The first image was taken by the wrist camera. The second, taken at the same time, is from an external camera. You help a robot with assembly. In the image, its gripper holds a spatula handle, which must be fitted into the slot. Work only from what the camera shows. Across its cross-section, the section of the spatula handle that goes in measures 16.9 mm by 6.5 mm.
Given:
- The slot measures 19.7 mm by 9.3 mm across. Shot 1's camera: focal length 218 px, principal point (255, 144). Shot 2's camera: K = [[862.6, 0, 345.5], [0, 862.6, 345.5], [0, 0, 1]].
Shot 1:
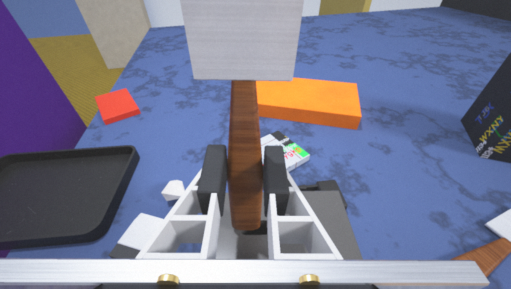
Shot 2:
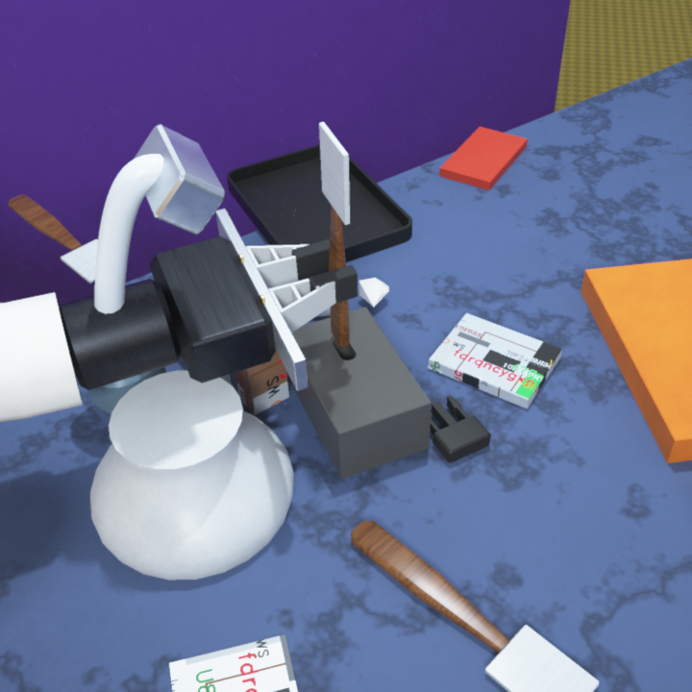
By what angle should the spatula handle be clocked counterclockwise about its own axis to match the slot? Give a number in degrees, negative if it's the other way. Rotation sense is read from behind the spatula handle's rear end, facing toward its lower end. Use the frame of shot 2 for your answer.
0

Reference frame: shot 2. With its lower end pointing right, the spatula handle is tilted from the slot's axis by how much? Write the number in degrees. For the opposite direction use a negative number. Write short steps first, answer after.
Lower end at (340, 341)
50 mm back along its center line: (338, 275)
If it were straight, that would be at (337, 272)
The difference has a component of 1.0 px right
At about 1.88 px/mm, that's 1.0 / 1.88 = 0.5 mm
Its rear end leans asin(0.5 / 50) = 1° that way, so its lower end points left
So: -1

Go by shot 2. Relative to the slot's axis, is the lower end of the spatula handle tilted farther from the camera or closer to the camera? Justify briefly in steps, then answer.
If it were straight, the spatula handle would be seen about 47° from end-on
It's seen about 45° from end-on
Its rear end leans 47 - 45 = 2° closer to the camera, so its lower end points farther from the camera
So: Farther

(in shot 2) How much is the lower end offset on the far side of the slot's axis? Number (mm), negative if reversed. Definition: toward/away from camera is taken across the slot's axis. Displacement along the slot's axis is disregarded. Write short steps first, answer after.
Shot 2: lower end at (340, 341), slot at (344, 348)
Shot 1: lower end at (246, 227), slot at (255, 227)
Let g be the gap along the axis, d the offset away from shot 2's camera, and s the offset to the right in shot 2
s ≈ -2.1 mm
In shot 2 it looks 4.1 mm out along the axis: 0.73 g + 0.69 d = 4.1
In shot 1 it looks -5.7 mm across the axis (right is positive): -0.92 d + 0.39 s = -5.7
Solving: g = 0.6 mm, d = 5.3 mm
So: 5.3
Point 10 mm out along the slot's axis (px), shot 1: (255, 218)
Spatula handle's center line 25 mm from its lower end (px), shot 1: (245, 203)
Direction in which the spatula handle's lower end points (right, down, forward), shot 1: [-0.02, 0.74, 0.67]
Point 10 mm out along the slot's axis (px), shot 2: (343, 335)
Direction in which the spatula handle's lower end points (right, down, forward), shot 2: [0.02, 0.70, 0.71]
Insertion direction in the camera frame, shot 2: [0.03, 0.73, 0.68]
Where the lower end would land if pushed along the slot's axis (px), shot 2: (340, 342)
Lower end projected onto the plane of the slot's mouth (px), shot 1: (246, 227)
